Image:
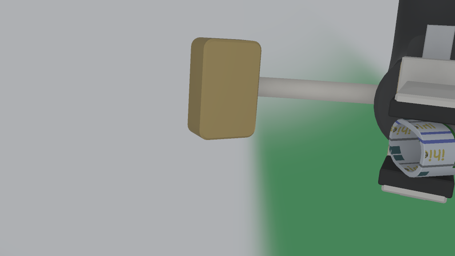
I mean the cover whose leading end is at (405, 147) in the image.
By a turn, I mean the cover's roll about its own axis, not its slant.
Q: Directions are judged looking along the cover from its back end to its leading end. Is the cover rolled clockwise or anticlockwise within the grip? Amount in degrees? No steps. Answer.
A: 10.5 degrees anticlockwise
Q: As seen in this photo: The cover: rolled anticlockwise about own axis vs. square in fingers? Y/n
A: No
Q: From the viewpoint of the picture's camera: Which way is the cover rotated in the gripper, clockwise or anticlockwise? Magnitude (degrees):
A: 10.5 degrees clockwise
